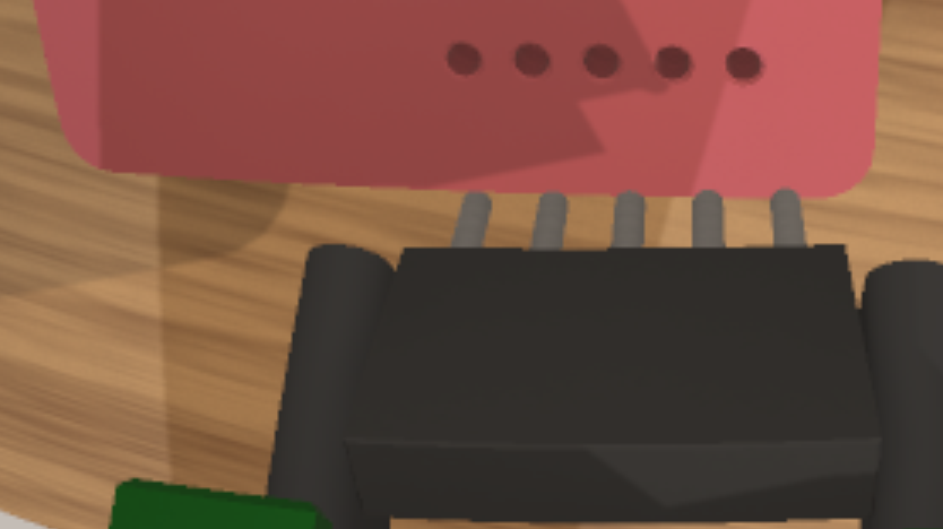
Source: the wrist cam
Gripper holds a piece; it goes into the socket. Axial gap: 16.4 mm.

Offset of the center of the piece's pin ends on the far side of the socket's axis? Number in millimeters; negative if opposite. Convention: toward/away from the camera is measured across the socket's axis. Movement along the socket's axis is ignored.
+6.8
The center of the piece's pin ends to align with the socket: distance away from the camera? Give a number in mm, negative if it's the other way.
-6.8
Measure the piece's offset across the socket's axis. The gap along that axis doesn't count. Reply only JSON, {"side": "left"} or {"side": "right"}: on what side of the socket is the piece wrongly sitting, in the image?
{"side": "right"}
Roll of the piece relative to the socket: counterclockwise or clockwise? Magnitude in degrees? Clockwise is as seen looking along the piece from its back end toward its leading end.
0.0°
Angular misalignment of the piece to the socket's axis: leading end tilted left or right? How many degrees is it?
left, 3.6°
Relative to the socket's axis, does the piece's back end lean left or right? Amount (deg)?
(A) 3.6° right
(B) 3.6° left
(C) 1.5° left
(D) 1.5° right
A
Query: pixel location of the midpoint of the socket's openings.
(600, 63)
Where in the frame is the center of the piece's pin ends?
(630, 203)
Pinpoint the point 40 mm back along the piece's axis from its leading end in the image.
(611, 481)
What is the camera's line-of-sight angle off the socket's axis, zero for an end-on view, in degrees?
26.4°
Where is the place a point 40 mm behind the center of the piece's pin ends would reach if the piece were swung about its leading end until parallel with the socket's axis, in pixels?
(580, 471)
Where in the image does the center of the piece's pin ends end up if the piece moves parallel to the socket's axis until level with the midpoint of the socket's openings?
(644, 128)
